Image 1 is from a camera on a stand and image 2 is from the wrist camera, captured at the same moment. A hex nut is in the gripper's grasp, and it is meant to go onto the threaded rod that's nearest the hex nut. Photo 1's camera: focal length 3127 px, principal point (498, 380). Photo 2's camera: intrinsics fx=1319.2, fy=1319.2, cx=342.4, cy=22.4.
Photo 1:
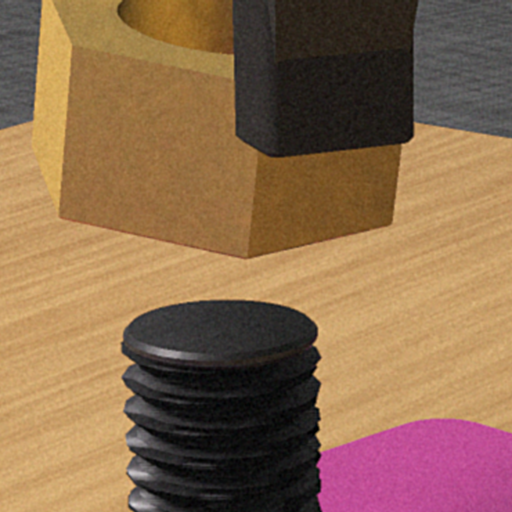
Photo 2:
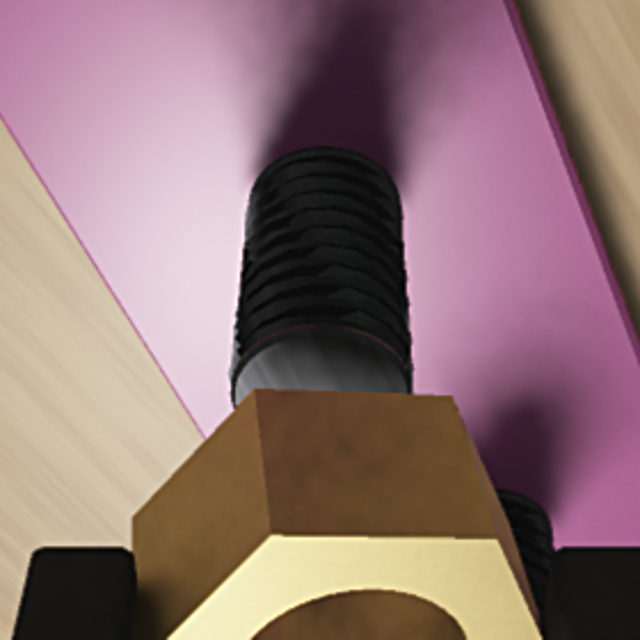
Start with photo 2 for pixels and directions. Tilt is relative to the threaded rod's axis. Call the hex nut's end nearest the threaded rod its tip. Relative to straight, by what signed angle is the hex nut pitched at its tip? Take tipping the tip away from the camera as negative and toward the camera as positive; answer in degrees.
-4.4°

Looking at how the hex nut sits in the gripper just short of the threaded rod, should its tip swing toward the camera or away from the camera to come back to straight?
Its tip should swing 4.4° toward the camera.

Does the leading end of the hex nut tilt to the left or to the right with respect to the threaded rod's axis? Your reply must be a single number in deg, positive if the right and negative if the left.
-8.0

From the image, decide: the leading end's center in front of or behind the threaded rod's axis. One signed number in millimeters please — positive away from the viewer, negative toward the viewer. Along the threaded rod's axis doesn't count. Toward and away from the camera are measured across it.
1
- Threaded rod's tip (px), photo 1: (220, 325)
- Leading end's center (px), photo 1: (209, 187)
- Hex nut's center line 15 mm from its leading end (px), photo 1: (224, 40)
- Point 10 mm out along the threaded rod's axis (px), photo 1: (217, 227)
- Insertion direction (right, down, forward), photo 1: [0.00, 0.95, 0.31]
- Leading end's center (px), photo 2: (325, 518)
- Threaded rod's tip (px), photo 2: (321, 398)
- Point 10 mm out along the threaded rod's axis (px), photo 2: (319, 475)
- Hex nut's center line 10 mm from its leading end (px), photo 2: (339, 605)
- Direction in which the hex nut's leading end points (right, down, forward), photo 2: [-0.14, -0.45, 0.88]
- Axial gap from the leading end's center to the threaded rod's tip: 14 mm
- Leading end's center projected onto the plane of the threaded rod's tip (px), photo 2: (326, 404)
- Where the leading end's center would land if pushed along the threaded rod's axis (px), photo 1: (213, 328)
